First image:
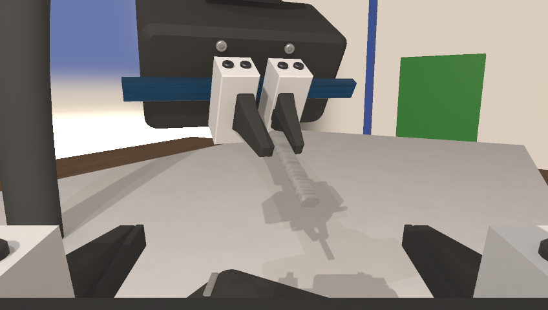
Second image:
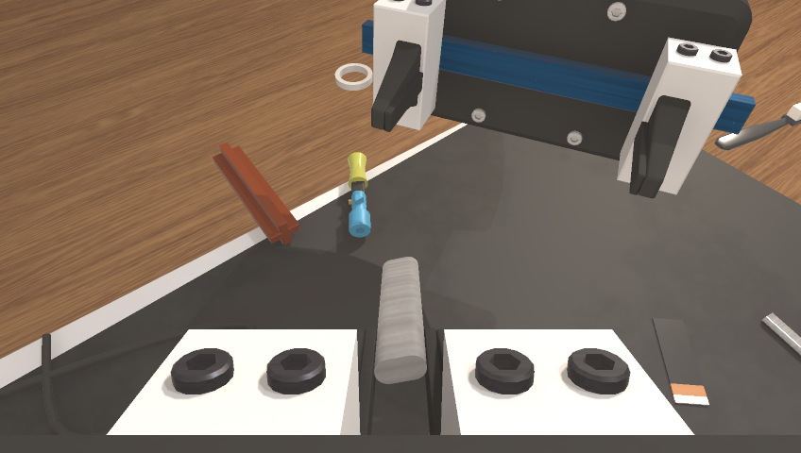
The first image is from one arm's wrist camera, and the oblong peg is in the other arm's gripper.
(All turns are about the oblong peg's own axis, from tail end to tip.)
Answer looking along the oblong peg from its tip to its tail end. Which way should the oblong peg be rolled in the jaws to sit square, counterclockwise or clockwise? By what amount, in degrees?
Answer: 12° counterclockwise
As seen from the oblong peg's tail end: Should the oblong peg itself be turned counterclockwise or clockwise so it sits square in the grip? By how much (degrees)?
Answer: 12° clockwise
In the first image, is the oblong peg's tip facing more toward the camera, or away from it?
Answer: toward
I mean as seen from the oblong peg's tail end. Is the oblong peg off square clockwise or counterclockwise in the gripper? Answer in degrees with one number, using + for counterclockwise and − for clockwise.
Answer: 12
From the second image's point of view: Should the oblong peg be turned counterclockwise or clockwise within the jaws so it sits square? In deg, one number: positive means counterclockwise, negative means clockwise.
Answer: -12
